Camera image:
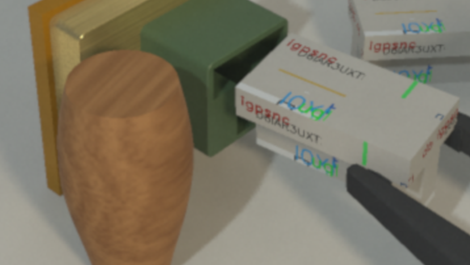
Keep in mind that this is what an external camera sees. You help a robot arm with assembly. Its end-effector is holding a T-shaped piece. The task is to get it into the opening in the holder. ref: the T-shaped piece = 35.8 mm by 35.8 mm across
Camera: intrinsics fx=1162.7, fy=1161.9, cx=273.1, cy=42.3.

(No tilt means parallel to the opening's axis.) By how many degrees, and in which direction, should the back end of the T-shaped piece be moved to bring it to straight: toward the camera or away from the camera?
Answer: 6°, toward the camera
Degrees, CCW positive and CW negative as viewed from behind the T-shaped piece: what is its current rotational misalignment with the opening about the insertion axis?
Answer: 3°
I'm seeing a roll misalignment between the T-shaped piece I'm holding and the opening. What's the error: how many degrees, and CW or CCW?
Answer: 3° CCW
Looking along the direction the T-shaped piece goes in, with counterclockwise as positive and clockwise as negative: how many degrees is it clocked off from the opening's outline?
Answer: 3°
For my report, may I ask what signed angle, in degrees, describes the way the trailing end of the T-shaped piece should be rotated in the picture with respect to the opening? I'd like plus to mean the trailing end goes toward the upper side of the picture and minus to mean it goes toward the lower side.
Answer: -6°
